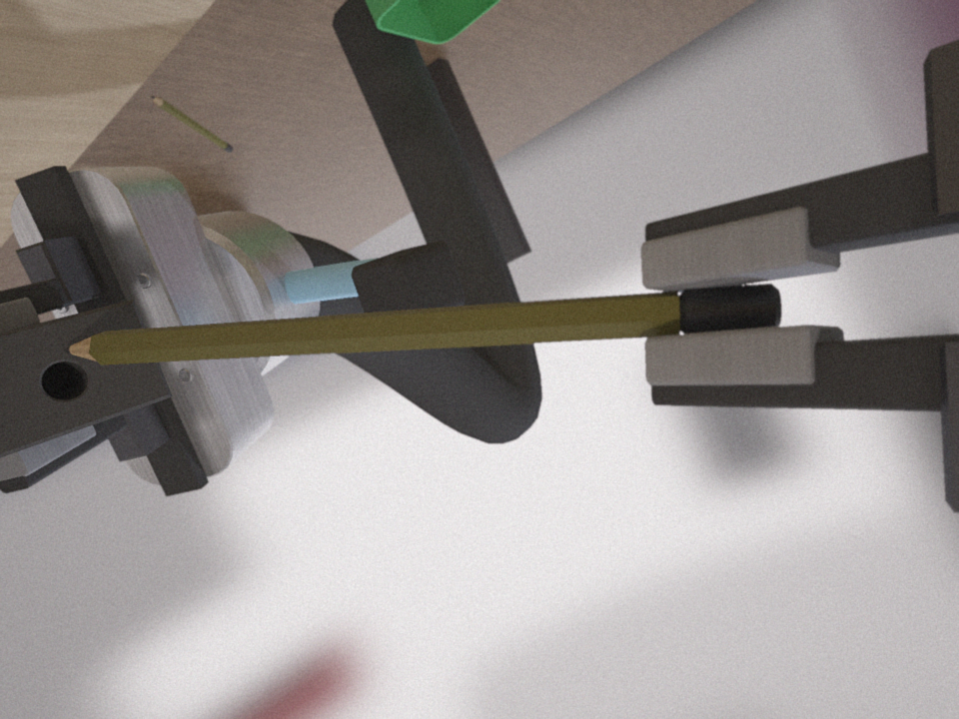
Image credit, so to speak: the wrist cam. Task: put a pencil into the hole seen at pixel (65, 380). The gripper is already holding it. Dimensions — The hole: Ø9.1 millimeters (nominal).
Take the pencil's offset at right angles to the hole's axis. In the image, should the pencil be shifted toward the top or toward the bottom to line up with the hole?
Toward the bottom
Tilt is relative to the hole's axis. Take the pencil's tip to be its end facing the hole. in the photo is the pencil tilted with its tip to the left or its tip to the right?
left
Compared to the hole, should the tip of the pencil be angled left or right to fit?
Right.
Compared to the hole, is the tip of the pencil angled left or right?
Left.
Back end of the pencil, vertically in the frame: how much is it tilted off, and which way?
2°, up
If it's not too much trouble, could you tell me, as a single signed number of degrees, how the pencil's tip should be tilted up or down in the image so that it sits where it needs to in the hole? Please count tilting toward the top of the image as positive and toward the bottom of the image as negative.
+2°
